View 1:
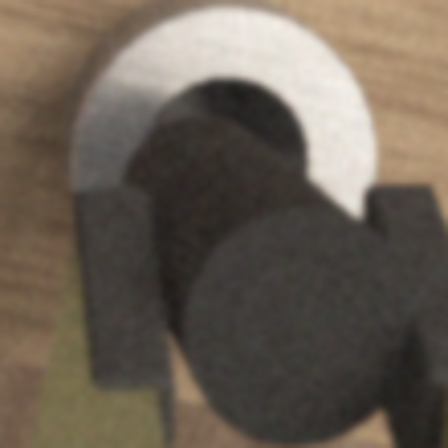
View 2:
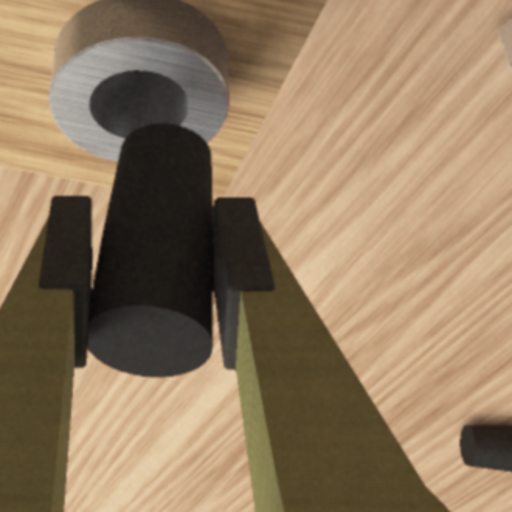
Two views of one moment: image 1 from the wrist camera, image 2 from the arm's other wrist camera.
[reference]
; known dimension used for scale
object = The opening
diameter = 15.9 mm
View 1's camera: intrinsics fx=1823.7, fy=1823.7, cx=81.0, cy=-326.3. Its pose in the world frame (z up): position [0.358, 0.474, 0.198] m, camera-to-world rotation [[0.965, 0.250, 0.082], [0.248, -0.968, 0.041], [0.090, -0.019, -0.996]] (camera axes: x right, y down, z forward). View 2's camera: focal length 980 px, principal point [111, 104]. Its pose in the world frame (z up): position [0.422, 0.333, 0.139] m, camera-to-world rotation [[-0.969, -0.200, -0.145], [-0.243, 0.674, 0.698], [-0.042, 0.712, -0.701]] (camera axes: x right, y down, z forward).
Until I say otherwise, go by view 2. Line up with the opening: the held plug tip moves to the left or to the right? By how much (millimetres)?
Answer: 4.3 mm left
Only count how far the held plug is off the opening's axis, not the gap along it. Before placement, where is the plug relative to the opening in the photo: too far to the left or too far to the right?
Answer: It's too far to the right.
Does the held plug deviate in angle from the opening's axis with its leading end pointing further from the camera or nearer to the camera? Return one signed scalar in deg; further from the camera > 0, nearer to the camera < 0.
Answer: 1
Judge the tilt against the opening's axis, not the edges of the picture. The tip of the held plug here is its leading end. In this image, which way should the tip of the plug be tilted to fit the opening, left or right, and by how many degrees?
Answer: Left, 4 degrees
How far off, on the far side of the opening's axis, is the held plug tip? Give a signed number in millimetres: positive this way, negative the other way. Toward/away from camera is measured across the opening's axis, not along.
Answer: -0.2
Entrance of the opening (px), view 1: [226, 161]
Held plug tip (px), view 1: [197, 194]
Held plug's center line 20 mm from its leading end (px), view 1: [255, 268]
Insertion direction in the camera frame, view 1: [-0.09, 0.02, 1.00]
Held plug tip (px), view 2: [165, 155]
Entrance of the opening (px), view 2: [138, 106]
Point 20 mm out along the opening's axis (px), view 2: [135, 205]
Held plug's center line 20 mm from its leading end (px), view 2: [155, 263]
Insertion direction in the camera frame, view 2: [0.04, -0.71, 0.70]
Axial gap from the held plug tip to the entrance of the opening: 10.5 mm
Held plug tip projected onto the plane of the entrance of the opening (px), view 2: [166, 106]
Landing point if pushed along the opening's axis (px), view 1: [180, 164]
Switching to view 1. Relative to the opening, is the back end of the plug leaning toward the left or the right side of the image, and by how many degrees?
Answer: Toward the right side, 4 degrees
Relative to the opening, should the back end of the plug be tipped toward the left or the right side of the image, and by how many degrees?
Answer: Toward the left side, 4 degrees
